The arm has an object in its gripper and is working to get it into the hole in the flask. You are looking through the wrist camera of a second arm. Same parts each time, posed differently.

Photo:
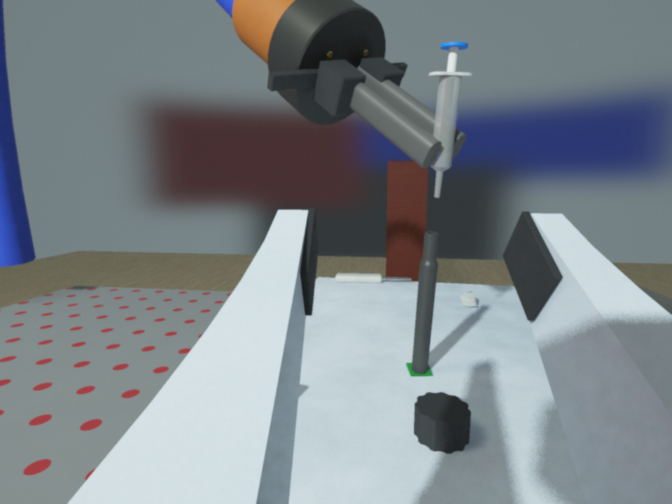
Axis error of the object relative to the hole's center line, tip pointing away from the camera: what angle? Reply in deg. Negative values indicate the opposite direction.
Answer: -2

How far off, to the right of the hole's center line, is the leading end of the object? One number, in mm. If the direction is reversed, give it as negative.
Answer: 1
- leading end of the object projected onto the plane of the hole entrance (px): (433, 233)

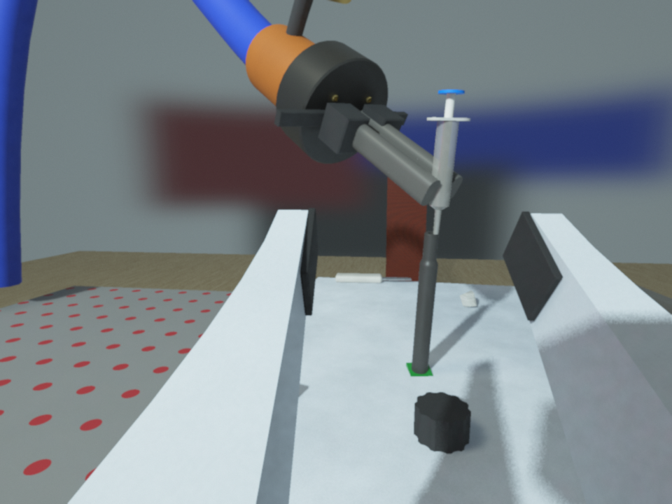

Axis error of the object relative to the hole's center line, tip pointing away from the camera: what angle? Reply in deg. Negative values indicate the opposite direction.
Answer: -1

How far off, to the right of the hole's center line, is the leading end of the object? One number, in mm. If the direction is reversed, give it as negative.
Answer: 3
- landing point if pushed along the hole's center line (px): (435, 234)

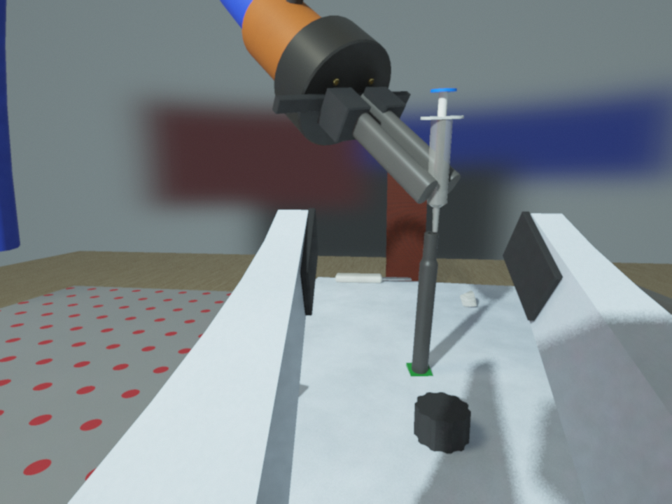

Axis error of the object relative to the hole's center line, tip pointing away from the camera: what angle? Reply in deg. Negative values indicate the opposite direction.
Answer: 1

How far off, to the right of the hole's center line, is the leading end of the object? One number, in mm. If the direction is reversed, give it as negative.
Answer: 2
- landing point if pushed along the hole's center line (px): (434, 233)

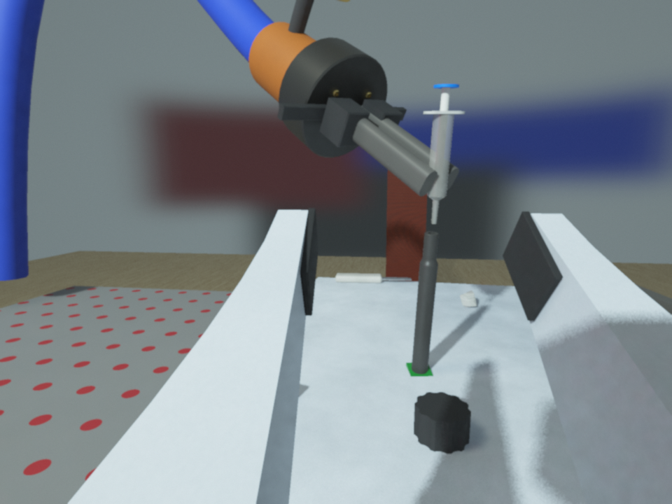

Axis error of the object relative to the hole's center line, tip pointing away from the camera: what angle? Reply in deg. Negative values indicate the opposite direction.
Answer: 0

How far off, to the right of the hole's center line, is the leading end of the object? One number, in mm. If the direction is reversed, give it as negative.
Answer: 1
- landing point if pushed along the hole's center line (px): (433, 229)

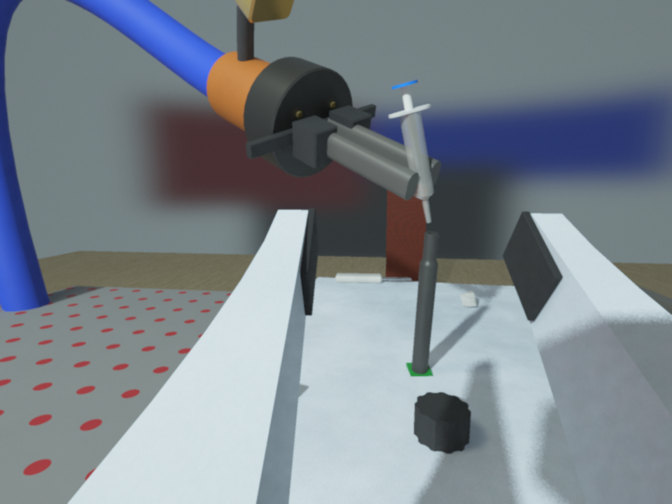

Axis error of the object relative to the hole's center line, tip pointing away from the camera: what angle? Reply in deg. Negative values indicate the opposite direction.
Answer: 6

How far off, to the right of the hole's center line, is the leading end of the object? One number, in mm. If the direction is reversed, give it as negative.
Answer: -2
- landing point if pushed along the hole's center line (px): (428, 232)

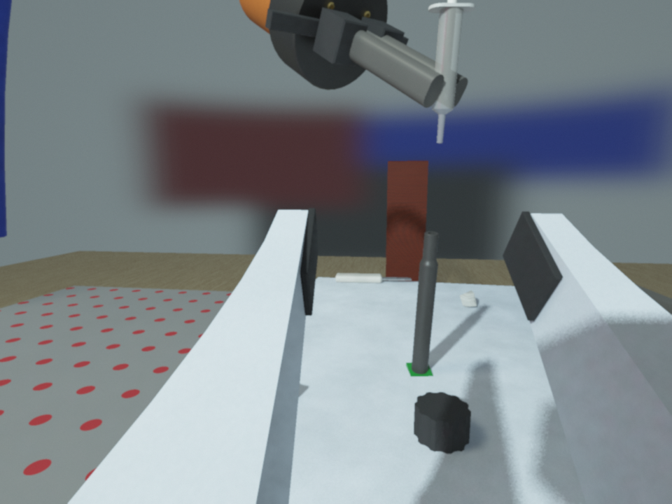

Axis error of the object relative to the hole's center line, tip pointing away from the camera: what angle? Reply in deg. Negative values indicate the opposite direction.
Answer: 0

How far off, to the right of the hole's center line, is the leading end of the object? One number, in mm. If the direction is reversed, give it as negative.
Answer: 0
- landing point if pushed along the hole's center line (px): (431, 233)

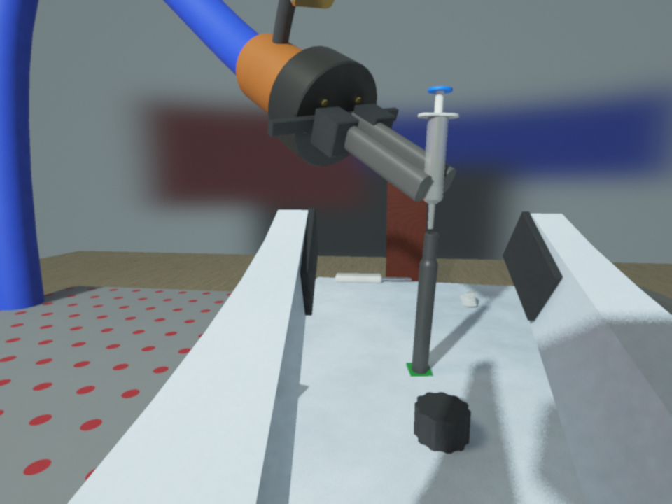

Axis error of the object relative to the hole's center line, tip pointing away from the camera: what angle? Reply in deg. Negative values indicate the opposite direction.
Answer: -8

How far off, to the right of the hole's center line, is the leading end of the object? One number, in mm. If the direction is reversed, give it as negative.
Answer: -1
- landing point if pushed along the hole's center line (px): (430, 232)

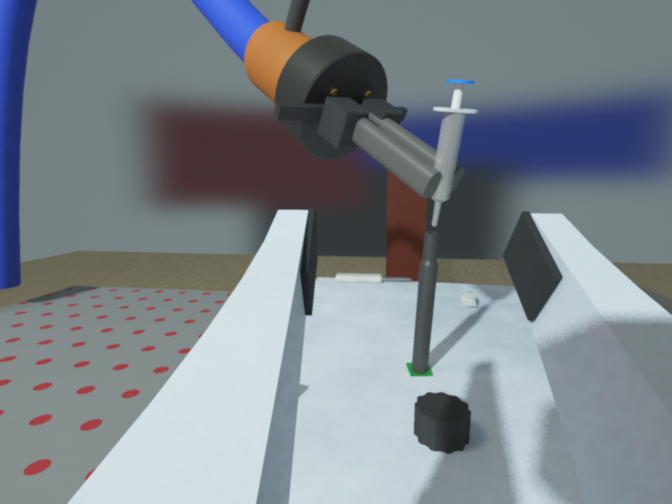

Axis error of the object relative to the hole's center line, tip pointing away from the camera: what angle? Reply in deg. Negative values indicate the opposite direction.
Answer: 4

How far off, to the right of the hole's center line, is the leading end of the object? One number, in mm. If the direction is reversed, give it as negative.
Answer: 1
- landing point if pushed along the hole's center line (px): (433, 233)
